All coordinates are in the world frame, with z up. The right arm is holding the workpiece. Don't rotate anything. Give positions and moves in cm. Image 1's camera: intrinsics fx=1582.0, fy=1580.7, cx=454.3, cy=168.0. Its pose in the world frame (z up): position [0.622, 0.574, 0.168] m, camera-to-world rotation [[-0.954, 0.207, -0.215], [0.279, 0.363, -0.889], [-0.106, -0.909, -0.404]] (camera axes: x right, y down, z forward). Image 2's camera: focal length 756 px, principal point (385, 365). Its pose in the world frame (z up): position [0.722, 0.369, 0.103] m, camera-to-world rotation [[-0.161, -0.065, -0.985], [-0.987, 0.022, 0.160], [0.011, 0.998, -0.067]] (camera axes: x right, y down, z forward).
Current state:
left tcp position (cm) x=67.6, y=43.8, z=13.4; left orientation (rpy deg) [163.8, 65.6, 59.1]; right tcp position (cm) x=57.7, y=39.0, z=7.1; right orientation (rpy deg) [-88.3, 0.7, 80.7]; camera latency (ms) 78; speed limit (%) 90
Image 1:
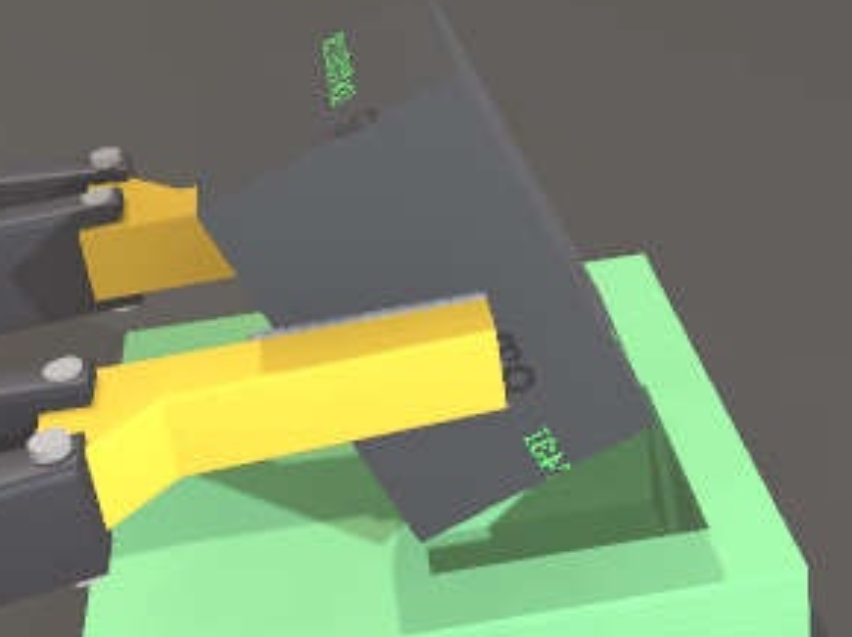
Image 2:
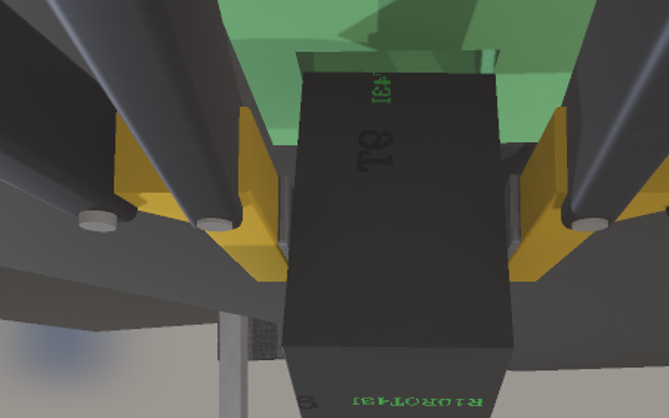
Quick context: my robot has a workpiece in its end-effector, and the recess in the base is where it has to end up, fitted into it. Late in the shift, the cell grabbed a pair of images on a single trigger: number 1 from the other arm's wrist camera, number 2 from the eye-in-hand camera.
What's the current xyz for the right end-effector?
x=57.7, y=39.0, z=7.1
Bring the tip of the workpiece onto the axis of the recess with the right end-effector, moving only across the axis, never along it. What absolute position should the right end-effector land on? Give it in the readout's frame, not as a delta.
x=57.4, y=39.1, z=7.1
